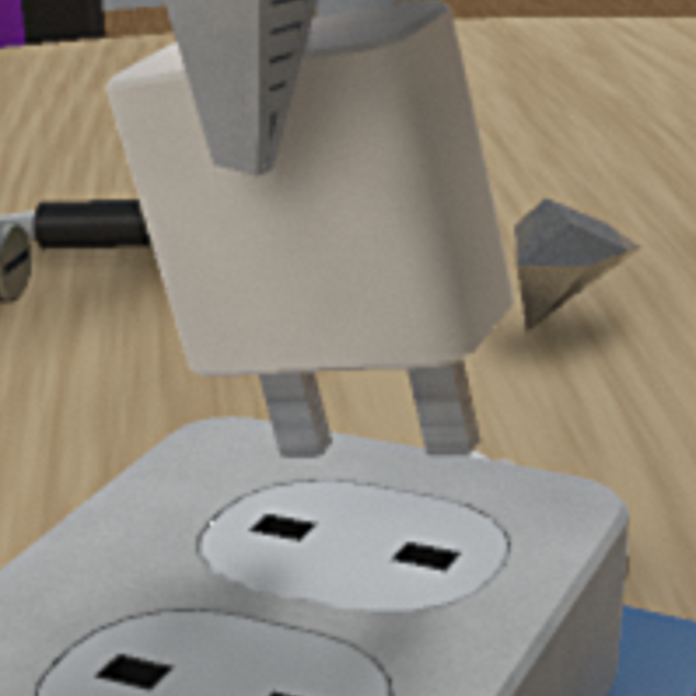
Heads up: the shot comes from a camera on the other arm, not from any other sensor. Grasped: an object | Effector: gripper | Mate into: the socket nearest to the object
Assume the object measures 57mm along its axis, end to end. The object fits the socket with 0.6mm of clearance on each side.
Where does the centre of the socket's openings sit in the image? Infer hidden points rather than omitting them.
[353, 541]
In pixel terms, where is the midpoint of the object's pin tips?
[379, 451]
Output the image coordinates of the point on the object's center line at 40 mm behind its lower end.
[309, 170]
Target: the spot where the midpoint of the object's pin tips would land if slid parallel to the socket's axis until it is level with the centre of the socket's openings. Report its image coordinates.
[380, 546]
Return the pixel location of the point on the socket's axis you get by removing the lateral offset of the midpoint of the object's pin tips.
[350, 446]
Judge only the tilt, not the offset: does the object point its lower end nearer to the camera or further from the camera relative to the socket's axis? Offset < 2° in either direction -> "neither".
neither
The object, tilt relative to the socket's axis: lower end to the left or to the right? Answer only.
Right
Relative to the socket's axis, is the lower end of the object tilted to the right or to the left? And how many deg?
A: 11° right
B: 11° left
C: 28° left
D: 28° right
A
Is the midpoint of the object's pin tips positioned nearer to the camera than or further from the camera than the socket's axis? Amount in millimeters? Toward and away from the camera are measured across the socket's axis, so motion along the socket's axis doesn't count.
Nearer, 1.6 mm
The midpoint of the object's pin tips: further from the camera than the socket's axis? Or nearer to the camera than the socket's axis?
Nearer
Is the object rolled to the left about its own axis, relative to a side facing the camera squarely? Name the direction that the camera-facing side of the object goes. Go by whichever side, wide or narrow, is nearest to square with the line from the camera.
Yes
